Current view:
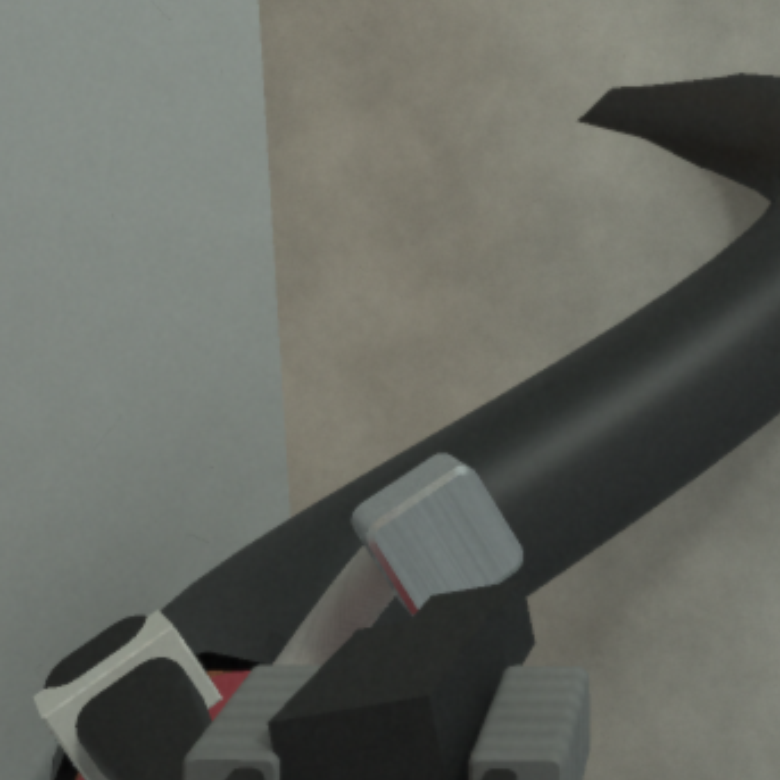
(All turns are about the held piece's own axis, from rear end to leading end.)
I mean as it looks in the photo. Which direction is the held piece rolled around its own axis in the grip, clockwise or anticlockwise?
Anticlockwise
